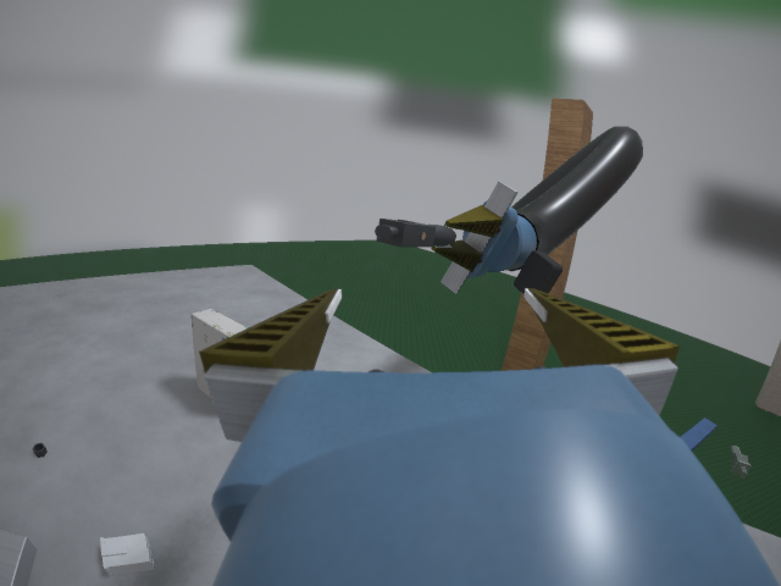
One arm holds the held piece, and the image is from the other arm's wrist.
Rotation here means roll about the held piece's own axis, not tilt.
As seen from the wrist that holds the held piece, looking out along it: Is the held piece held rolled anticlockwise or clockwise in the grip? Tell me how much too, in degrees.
20.5 degrees clockwise

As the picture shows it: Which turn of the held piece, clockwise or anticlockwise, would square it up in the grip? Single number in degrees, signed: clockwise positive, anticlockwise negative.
20.5

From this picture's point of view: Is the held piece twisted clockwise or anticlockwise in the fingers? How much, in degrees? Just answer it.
20.5 degrees anticlockwise
